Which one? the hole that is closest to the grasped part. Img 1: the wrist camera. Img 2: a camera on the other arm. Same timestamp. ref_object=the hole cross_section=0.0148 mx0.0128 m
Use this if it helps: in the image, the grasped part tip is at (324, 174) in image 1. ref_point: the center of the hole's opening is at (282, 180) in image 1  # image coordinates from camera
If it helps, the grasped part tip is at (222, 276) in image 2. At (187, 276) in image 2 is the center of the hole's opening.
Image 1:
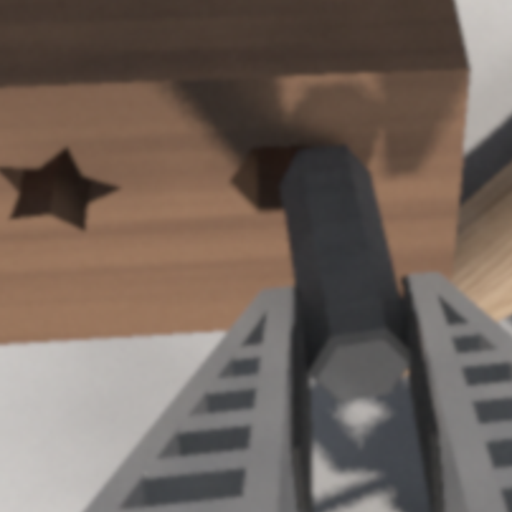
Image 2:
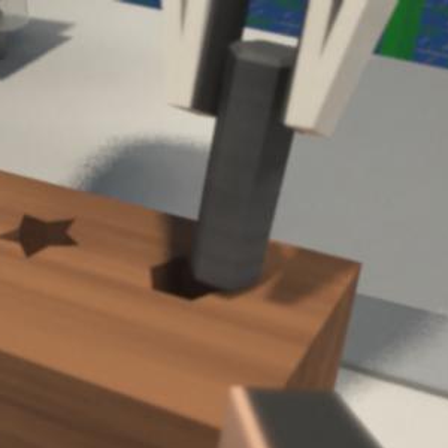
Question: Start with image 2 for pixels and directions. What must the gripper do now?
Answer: Tilt the grasped part's back end 6° left and 5° to the near side, pivoting on its tip. Roll it 4° clockwise, as seen from its back end. Move the grasped part 6.1 mm left and 0.7 mm to the far side. Then guide it straight in.
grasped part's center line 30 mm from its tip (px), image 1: (354, 325)
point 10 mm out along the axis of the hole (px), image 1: (284, 232)
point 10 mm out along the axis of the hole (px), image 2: (190, 225)
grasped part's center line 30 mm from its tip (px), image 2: (259, 101)
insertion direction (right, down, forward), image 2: [0.01, 0.75, 0.66]
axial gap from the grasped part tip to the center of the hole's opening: 0.9 mm
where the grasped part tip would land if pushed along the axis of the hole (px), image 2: (222, 280)
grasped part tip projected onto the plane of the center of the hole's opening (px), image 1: (324, 169)
